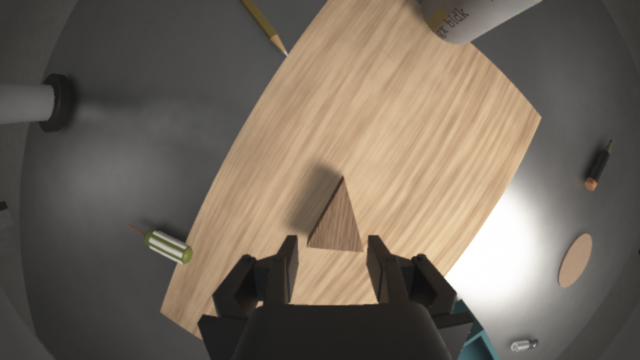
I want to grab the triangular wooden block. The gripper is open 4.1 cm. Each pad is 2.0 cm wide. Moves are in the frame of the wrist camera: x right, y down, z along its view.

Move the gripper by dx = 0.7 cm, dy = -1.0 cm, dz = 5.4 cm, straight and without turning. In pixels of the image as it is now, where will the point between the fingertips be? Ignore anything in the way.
(338, 219)

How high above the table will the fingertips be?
3.8 cm

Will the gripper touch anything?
No.

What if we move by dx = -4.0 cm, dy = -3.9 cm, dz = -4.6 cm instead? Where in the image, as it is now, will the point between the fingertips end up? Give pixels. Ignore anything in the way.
(241, 187)

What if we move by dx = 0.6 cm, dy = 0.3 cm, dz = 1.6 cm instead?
(340, 247)

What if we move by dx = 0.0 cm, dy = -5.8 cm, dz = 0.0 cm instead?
(333, 151)

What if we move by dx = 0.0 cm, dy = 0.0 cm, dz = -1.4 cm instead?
(334, 258)
